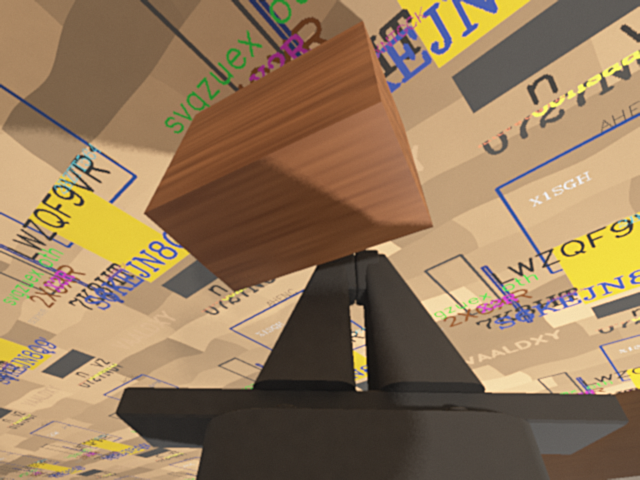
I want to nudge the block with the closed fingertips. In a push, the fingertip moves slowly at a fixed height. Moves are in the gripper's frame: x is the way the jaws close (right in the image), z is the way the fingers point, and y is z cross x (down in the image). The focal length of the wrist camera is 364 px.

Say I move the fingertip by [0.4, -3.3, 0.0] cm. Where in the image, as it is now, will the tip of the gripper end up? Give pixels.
[379, 174]

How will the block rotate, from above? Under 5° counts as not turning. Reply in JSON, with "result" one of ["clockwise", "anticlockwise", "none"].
{"result": "anticlockwise"}
